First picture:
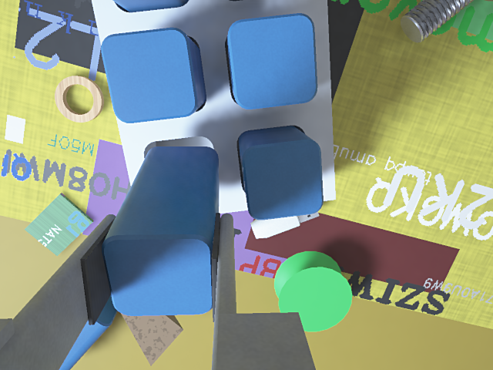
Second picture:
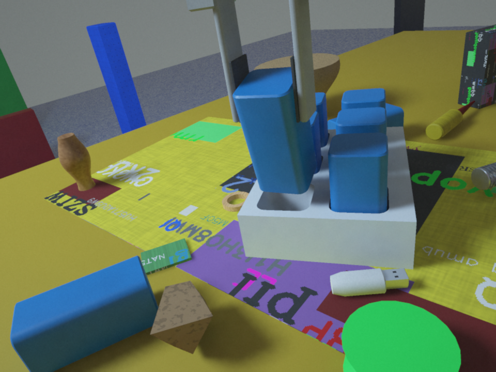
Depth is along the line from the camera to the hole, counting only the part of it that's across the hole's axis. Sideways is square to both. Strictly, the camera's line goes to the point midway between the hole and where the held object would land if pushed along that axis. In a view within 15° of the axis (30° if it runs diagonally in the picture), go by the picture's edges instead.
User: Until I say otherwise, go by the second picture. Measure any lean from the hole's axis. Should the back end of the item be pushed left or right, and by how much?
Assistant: Right, 4°
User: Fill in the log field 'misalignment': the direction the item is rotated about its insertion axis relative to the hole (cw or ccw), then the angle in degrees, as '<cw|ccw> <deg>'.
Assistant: cw 7
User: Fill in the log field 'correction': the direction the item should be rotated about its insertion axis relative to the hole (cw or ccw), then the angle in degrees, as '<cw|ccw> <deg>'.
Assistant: ccw 7
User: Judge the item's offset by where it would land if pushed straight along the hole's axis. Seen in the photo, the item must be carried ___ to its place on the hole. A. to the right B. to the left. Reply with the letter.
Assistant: B
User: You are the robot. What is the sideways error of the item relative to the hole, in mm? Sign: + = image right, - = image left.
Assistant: +2.9 mm
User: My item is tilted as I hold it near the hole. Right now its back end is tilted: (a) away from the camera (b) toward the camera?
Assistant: b
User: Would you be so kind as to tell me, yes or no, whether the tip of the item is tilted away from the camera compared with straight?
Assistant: Yes
